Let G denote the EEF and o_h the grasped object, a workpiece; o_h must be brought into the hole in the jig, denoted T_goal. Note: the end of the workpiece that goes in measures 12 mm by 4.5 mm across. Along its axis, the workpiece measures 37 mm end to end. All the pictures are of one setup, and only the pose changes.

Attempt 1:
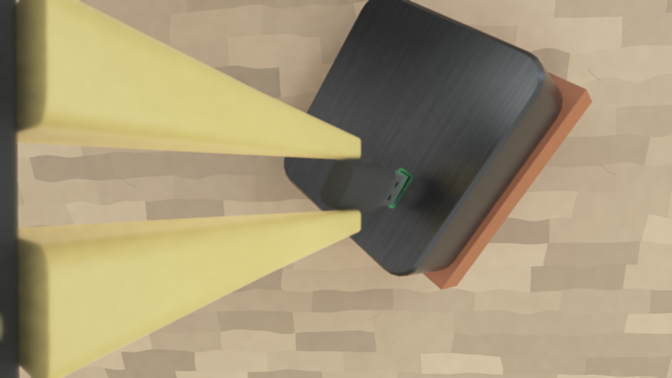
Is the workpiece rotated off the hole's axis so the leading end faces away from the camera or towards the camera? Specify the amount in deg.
Away, 3°
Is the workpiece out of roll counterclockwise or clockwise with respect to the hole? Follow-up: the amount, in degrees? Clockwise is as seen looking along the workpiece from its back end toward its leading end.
Counterclockwise, 4°
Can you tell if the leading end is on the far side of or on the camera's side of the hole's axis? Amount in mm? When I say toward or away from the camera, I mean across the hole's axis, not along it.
Camera's side, 0.1 mm

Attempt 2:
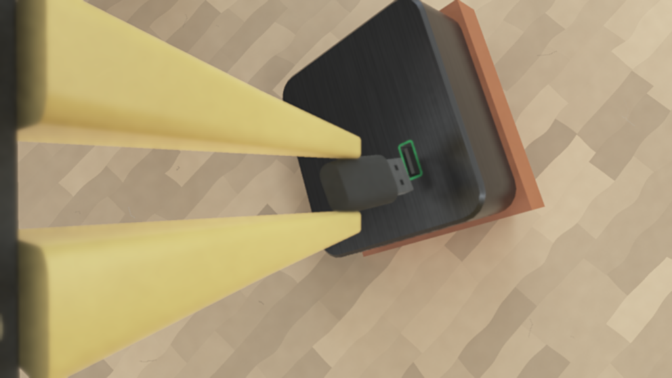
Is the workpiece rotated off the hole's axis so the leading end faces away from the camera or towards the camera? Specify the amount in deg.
0°
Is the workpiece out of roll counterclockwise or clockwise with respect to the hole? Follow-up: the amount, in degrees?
Counterclockwise, 2°
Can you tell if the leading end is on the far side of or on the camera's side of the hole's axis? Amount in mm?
Camera's side, 1.9 mm

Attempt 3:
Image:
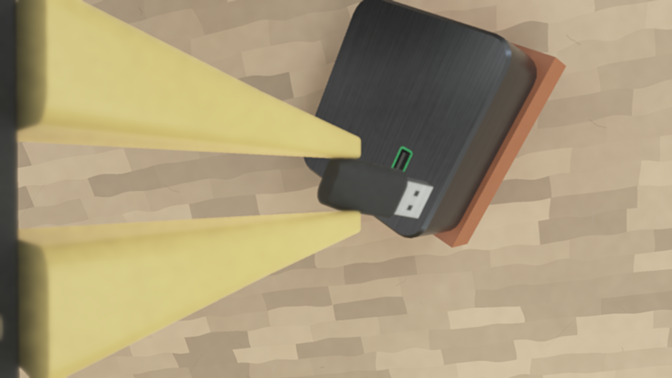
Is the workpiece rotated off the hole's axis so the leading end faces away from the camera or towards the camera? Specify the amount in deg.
Towards, 18°
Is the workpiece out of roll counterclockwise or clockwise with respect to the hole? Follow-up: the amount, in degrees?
Counterclockwise, 1°
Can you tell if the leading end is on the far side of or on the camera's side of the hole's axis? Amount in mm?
Camera's side, 24.9 mm

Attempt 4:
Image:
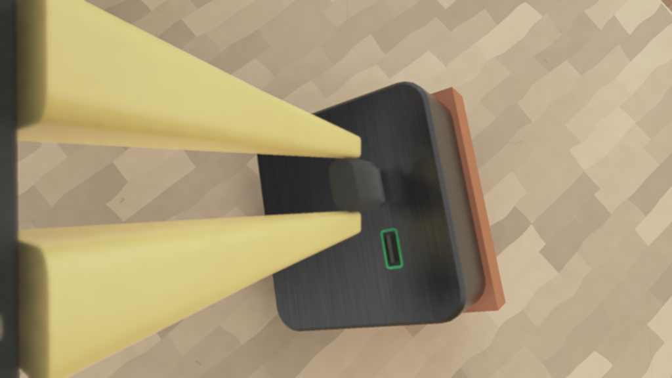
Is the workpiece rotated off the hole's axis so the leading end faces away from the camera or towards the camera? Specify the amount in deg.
Away, 11°
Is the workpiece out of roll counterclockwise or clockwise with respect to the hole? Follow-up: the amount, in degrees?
Clockwise, 1°
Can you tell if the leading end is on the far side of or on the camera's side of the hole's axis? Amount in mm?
Far side, 4.9 mm

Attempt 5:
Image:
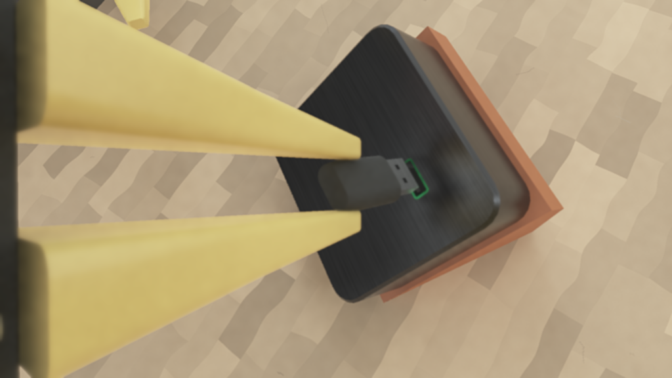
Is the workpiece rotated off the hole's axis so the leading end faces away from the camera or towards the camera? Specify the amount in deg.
Towards, 3°
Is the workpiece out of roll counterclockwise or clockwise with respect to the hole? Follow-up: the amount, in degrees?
Clockwise, 1°
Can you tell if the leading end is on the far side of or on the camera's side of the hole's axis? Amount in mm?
Far side, 1.4 mm

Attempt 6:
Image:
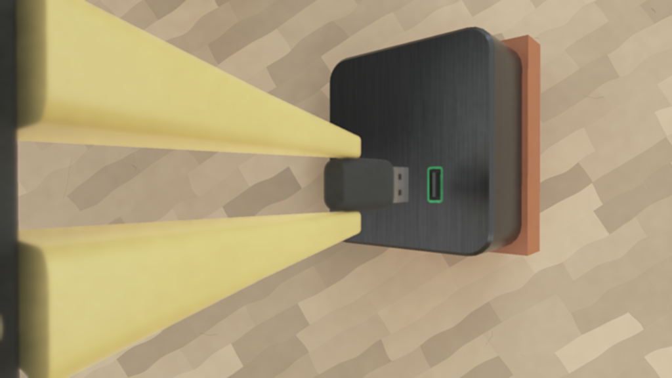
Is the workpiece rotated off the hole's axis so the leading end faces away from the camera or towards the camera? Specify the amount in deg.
0°
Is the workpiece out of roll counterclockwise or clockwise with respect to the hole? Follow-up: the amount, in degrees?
0°
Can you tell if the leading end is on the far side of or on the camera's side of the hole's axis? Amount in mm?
0.0 mm

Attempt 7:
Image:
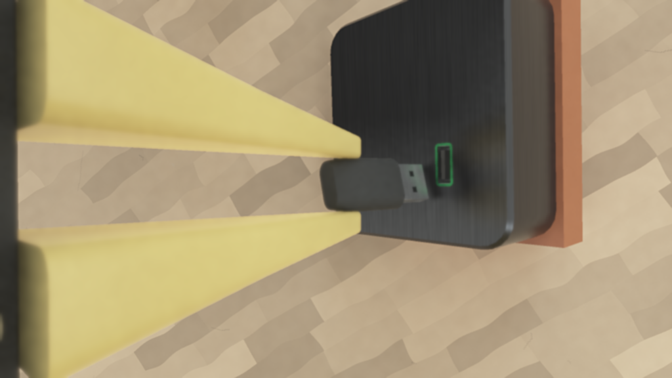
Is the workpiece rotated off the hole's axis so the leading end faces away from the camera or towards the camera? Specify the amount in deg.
Towards, 8°
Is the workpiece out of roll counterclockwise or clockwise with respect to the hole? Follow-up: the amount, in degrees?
Counterclockwise, 16°
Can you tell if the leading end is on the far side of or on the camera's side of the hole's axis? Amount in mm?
Far side, 7.1 mm

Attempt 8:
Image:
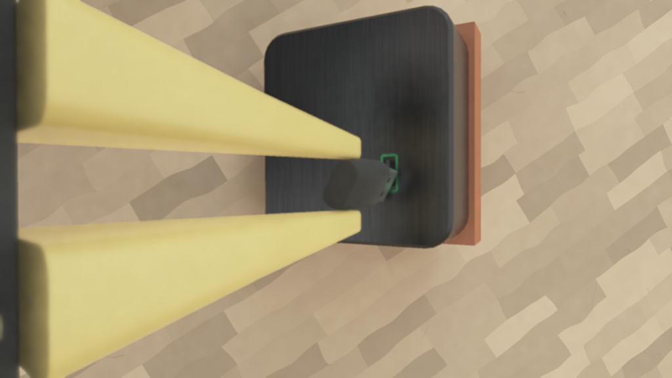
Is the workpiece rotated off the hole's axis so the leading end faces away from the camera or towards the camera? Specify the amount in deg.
0°
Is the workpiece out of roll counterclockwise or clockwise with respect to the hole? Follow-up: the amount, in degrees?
Clockwise, 28°
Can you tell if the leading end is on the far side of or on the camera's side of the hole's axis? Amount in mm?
Far side, 0.4 mm
